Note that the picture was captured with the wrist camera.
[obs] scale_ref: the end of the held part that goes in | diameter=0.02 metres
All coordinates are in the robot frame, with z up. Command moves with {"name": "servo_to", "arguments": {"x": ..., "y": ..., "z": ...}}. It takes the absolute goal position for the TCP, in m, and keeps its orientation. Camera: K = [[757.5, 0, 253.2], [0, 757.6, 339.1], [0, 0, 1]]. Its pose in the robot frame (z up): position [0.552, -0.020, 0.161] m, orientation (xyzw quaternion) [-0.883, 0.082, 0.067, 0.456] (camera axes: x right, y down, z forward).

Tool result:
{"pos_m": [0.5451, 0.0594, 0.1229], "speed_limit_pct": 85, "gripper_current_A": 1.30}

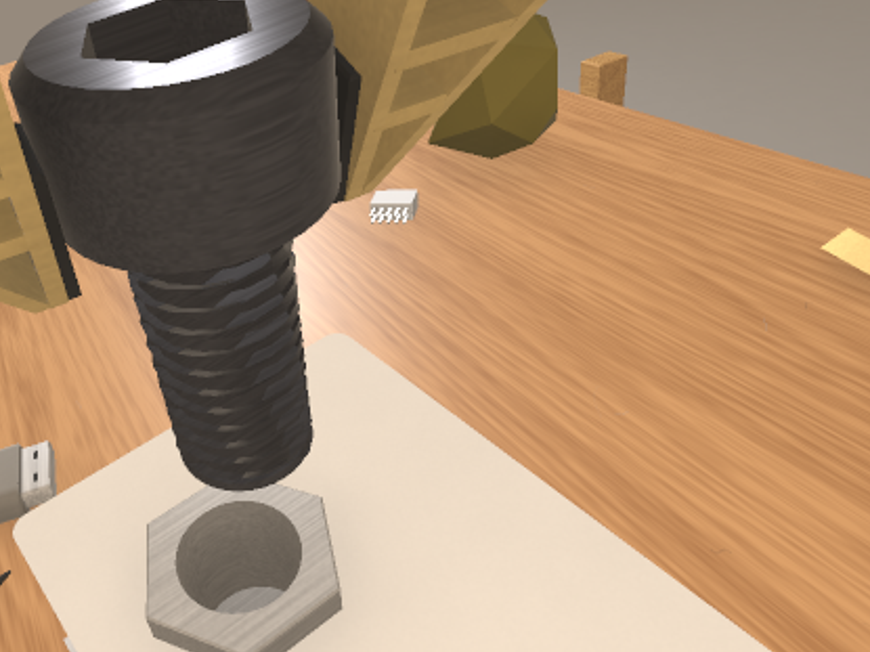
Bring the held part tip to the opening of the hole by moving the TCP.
{"name": "servo_to", "arguments": {"x": 0.5386, "y": 0.0611, "z": 0.0966}}
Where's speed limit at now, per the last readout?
85%
